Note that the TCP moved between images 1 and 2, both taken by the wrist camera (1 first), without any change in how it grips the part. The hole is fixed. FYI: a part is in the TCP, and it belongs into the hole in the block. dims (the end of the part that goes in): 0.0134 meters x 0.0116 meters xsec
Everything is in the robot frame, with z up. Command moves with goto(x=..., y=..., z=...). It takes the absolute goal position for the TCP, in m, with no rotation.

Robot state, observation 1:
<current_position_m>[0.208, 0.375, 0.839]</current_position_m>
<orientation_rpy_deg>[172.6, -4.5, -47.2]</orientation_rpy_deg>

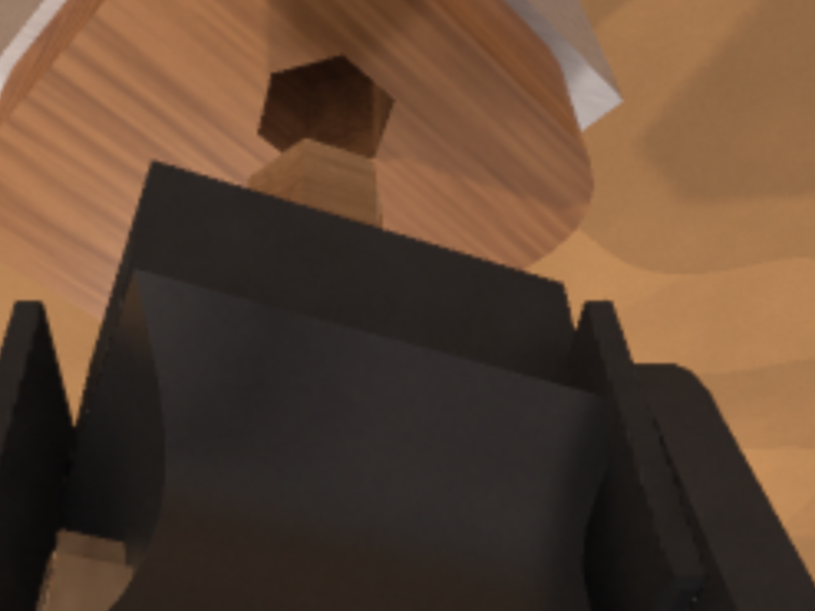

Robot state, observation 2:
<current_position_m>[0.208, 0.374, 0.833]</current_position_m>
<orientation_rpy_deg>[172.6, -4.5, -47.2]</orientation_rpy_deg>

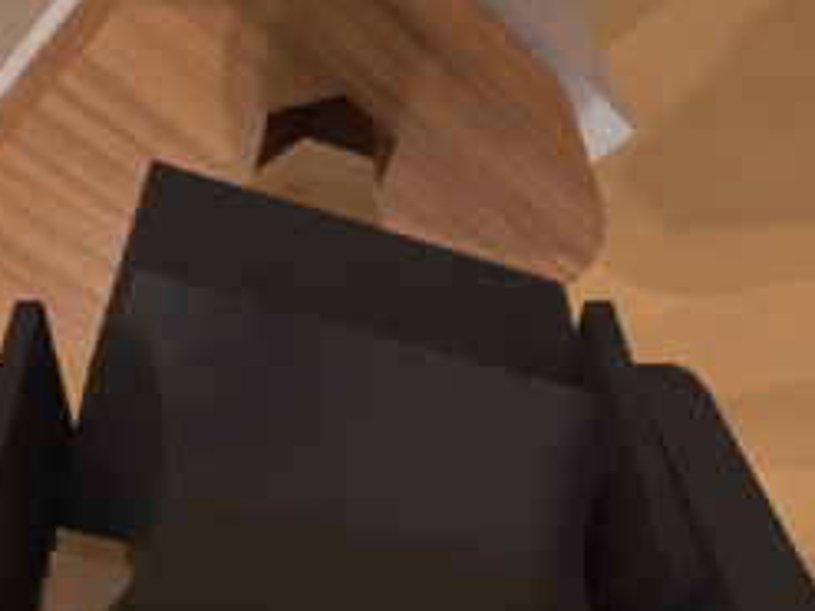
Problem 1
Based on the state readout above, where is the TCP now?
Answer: [0.208, 0.374, 0.833]
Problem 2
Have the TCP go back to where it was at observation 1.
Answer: goto(x=0.208, y=0.375, z=0.839)
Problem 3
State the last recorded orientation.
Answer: [172.6, -4.5, -47.2]
